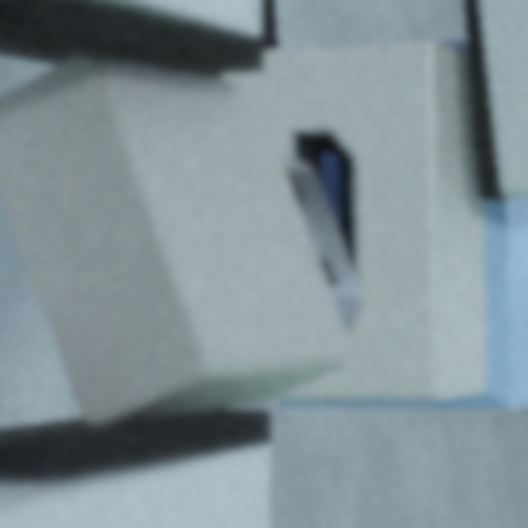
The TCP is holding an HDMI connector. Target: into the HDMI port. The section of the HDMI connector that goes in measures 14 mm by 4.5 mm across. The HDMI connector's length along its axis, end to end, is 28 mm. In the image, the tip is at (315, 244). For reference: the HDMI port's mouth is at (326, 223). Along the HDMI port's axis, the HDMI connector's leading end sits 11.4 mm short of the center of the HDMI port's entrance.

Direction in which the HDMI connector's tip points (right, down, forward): [0.27, -0.01, 0.96]
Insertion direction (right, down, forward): [0.27, -0.01, 0.96]
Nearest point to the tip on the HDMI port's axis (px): (252, 220)
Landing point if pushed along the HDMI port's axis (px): (384, 246)
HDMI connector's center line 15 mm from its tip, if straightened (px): (204, 242)

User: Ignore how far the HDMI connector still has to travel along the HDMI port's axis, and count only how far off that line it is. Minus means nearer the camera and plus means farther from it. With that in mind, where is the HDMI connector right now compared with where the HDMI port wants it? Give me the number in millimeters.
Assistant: -5.2 mm

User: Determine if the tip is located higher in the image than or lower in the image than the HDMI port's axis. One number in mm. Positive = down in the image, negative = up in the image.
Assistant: +1.7

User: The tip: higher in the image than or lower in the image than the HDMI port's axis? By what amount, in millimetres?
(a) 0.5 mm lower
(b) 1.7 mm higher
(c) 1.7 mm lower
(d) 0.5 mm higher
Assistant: c

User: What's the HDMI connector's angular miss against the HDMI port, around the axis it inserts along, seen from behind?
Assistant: 22 degrees counterclockwise
